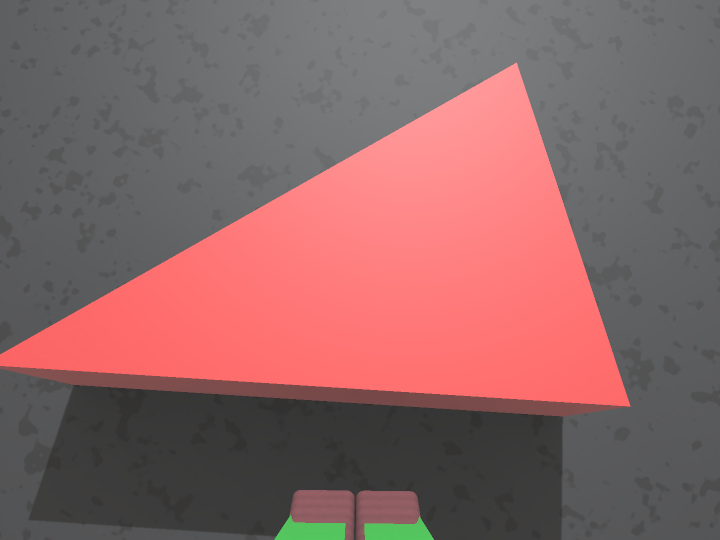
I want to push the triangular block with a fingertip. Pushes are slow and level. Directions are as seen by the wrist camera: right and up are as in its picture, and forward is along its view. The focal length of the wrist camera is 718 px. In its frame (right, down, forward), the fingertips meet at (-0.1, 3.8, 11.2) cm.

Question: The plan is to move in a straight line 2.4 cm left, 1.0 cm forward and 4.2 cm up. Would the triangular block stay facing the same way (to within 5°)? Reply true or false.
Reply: false

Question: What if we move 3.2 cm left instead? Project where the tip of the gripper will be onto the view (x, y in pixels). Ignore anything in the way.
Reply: (149, 514)
